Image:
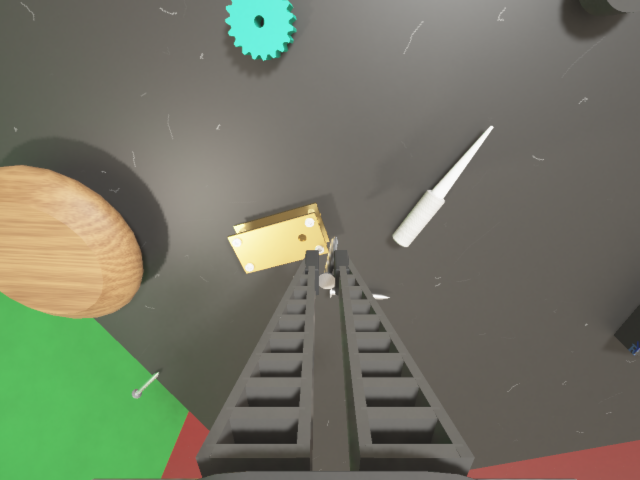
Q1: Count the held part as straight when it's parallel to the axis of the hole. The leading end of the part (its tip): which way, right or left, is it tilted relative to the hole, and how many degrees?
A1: Right, 5°
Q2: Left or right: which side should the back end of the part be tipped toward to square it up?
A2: Right
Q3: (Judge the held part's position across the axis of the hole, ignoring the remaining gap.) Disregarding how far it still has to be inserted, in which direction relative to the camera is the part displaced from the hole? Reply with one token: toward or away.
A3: toward
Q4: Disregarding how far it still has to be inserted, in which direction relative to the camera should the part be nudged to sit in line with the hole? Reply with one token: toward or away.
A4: away
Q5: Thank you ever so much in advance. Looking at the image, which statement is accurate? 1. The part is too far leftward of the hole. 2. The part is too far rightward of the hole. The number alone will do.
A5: 2
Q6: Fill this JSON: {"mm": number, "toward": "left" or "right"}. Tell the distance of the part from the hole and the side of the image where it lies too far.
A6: {"mm": 22.7, "toward": "right"}
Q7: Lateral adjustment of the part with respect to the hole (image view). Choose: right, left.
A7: Left
